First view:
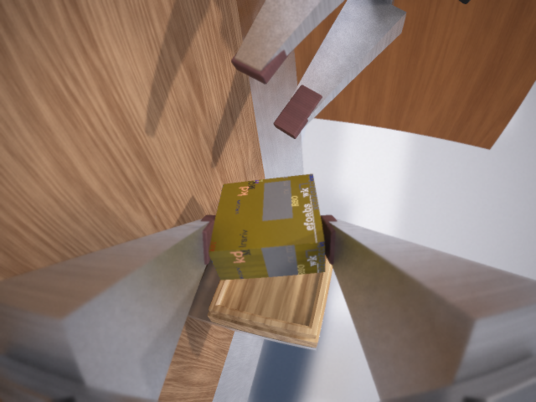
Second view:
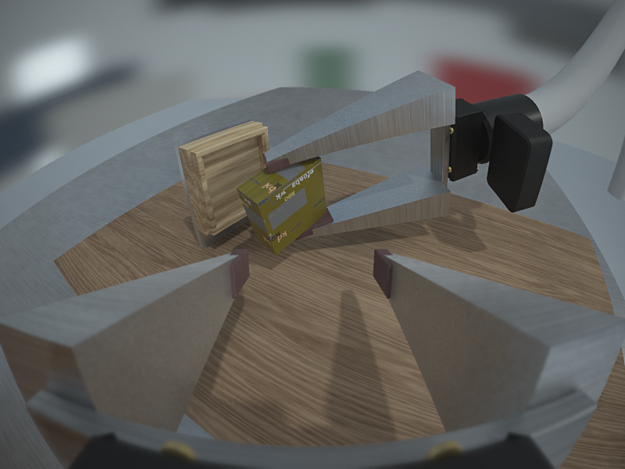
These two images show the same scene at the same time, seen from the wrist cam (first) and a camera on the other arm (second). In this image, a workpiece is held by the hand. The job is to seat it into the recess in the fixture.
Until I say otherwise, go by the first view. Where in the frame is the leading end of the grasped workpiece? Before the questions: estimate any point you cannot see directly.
[272, 238]
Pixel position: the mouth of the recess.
[275, 275]
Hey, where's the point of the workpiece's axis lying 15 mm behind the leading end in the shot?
[268, 218]
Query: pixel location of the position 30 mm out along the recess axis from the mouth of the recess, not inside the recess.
[272, 250]
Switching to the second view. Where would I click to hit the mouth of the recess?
[240, 180]
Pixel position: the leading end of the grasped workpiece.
[276, 194]
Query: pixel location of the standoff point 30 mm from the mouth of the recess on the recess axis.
[267, 189]
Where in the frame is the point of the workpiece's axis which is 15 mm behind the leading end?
[290, 204]
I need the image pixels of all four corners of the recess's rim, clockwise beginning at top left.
[204, 158], [263, 135], [269, 197], [218, 226]
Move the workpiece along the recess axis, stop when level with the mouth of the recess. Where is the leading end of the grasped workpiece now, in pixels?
[239, 180]
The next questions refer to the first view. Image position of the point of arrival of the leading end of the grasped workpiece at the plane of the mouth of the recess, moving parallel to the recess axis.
[275, 273]
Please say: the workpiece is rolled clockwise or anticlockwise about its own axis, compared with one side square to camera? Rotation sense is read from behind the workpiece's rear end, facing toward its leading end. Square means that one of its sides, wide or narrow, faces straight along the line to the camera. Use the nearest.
Clockwise
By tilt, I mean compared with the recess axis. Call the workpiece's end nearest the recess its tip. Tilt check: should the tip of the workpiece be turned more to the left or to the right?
left
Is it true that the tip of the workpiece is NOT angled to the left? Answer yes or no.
yes
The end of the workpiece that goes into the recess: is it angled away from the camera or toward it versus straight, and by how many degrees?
Toward the camera, 9°
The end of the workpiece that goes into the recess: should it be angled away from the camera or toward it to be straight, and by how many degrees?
Away from the camera, 9°
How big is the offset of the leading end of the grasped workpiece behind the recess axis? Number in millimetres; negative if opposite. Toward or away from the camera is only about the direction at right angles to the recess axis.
1.1
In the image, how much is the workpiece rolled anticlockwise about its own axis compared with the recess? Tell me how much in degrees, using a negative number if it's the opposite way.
15
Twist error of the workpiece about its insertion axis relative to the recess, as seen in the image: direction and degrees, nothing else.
counterclockwise 15°
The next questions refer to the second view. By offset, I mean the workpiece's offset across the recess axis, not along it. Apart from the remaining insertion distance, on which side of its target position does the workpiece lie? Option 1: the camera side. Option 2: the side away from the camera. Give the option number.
1
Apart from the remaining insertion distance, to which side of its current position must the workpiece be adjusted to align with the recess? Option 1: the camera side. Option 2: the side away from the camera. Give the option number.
2
